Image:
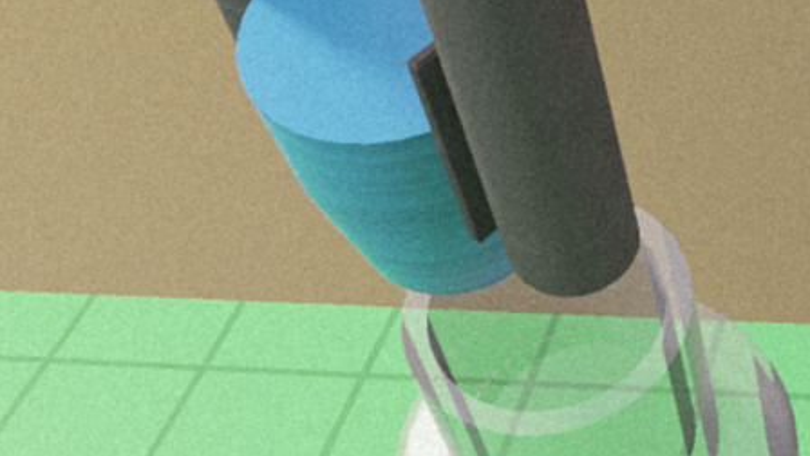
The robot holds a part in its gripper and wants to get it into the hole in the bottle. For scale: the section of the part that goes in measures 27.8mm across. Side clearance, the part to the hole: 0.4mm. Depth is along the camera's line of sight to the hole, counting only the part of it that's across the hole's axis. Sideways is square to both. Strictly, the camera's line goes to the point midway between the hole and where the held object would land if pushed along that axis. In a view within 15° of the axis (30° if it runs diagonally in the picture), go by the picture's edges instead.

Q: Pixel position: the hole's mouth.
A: (546, 306)
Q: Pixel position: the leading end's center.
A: (458, 214)
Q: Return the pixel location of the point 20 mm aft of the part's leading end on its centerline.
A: (415, 97)
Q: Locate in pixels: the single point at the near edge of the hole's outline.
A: (581, 402)
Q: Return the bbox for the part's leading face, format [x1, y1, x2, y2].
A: [361, 137, 554, 295]
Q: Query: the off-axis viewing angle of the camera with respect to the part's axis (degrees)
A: 39
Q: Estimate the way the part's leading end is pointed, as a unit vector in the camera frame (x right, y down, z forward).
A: [0.08, 0.59, 0.81]
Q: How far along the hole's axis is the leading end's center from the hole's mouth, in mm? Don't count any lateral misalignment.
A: 17.4 mm
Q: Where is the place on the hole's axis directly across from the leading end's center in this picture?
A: (518, 218)
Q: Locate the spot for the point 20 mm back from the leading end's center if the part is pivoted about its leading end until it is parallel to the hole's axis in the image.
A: (415, 97)
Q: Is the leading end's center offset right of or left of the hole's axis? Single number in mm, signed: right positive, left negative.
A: -6.0
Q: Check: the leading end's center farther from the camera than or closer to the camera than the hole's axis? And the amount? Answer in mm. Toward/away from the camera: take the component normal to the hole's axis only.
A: 3.3 mm farther
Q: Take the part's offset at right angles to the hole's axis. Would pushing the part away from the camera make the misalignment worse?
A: Yes
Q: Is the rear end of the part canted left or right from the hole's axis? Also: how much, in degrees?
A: 0°
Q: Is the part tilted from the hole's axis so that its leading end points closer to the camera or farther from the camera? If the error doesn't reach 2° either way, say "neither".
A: neither
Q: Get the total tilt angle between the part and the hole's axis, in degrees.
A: 0
